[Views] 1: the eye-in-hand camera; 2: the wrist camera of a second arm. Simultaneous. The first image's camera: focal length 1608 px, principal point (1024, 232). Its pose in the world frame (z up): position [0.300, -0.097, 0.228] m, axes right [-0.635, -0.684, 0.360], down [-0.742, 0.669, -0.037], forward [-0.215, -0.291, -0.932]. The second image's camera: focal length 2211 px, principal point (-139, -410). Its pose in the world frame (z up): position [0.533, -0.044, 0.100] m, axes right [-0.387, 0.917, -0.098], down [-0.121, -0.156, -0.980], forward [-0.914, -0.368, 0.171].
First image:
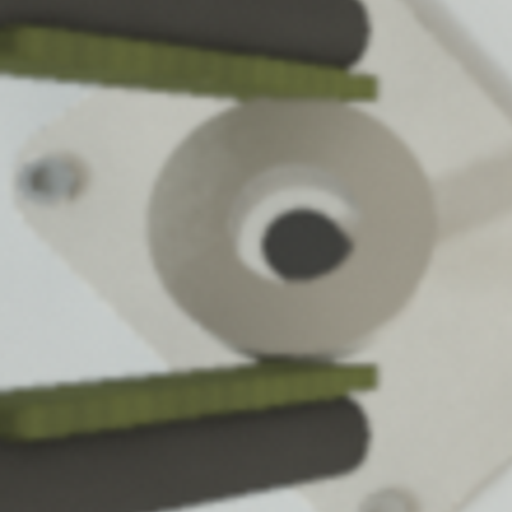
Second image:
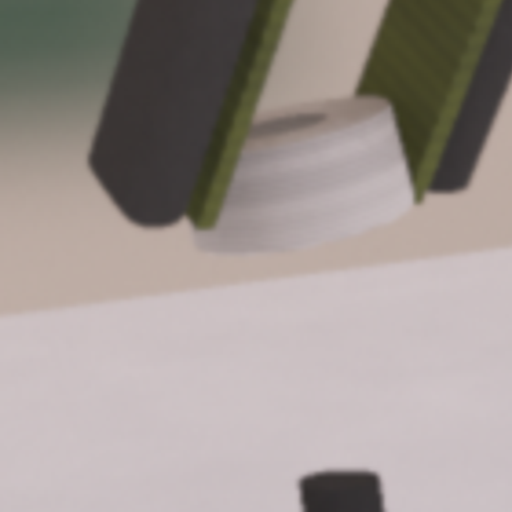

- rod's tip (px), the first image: (303, 245)
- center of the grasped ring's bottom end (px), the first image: (302, 243)
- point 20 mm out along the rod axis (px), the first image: (290, 239)
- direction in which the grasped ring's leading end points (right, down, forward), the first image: [-0.35, 0.18, 0.92]
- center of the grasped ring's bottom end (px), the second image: (303, 223)
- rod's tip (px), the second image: (339, 479)
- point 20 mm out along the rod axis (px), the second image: (311, 264)
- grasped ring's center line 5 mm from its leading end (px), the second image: (290, 172)
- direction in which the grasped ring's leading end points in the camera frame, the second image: [0.23, 0.97, -0.11]
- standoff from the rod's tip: 0.0238 m
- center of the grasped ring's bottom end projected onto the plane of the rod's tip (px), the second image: (335, 476)
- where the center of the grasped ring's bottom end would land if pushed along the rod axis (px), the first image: (316, 250)
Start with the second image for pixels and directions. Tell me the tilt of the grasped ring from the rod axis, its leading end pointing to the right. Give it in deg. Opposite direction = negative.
7
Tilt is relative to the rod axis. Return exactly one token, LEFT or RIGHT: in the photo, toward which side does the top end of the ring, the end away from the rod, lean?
LEFT
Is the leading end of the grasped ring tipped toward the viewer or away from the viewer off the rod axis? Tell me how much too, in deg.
away, 5 degrees
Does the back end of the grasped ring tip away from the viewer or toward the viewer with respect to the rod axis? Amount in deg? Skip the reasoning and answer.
toward, 5 degrees
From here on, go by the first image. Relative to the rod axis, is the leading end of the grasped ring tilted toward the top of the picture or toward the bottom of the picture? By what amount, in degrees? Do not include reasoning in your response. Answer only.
down, 8 degrees
